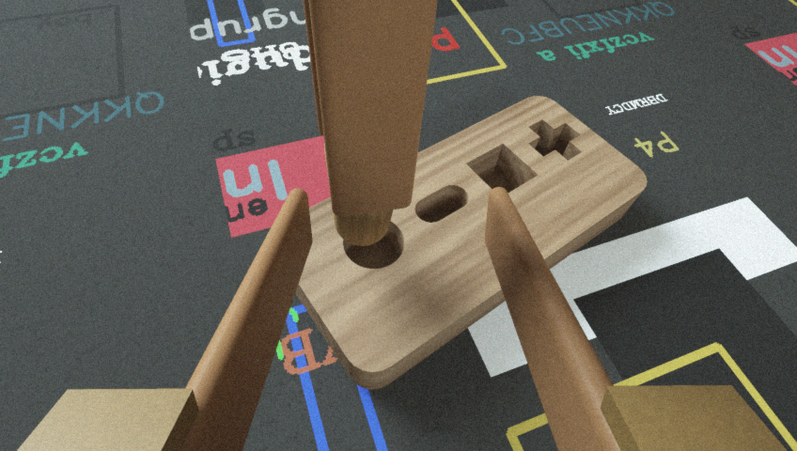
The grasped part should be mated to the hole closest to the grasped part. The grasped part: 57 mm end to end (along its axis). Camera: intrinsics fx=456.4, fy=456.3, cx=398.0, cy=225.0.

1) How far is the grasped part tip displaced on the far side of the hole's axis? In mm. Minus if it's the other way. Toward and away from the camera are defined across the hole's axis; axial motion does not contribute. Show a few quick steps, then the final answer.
Tip at (362, 220), hole at (373, 241)
Gap along the axis ≈ 14.7 mm
Pushed straight in, it lands at (362, 243)
Its miss has a component of 1.8 px to the near side
Scale that way ≈ 2.33 px/mm
Offset = 1.8 / 2.33 = 0.8 mm
Final answer: -0.8
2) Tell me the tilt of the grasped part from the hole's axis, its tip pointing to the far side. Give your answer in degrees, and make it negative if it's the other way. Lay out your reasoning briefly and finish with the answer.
Tip at (362, 220)
10 mm back along its center line: (362, 211)
If it were straight, that would be at (361, 202)
The difference has a component of 7.4 px to the near side
At about 2.53 px/mm, that's 7.4 / 2.53 = 2.9 mm
Its rear end leans asin(2.9 / 10) = 17° that way, so its tip points to the far side
Final answer: +17
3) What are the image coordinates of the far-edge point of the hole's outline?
(373, 216)
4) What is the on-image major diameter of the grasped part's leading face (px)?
44 px
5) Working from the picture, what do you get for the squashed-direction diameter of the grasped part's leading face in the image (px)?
41 px
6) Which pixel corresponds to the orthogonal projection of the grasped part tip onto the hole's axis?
(374, 218)
